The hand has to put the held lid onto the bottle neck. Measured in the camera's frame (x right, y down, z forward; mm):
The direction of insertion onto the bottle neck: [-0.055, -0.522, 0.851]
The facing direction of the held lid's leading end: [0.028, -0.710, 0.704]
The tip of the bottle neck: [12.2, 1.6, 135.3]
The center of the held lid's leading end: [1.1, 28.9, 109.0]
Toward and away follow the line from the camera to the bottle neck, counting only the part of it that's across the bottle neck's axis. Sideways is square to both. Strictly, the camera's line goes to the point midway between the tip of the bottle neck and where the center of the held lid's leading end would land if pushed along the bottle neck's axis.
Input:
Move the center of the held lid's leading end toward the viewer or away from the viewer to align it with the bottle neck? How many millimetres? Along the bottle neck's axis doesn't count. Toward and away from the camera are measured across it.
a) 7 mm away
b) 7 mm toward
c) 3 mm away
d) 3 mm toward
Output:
b
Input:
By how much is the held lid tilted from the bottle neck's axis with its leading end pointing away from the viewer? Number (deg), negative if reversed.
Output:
-13
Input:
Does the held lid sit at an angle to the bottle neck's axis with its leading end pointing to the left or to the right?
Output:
right
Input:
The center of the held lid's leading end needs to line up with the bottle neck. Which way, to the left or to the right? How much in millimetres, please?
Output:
14 mm right
